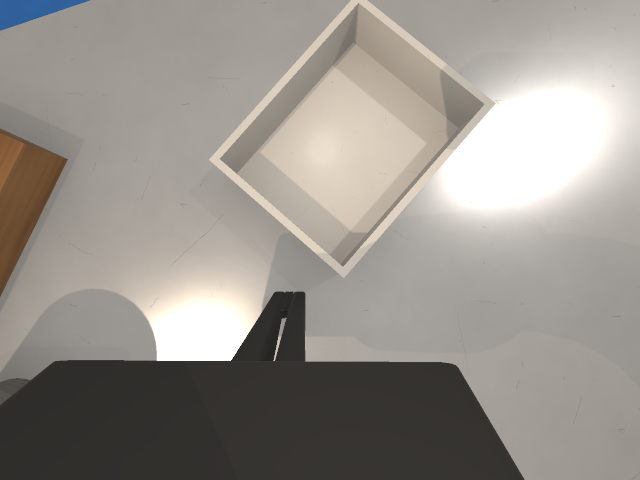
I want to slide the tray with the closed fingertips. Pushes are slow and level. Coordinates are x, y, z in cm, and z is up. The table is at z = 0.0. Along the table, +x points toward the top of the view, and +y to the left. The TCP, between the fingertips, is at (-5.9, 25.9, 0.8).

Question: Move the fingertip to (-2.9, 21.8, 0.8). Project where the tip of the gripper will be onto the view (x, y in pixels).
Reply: (359, 243)

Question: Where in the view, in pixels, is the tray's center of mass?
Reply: (347, 146)

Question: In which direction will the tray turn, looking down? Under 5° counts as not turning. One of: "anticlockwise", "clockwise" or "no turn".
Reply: anticlockwise
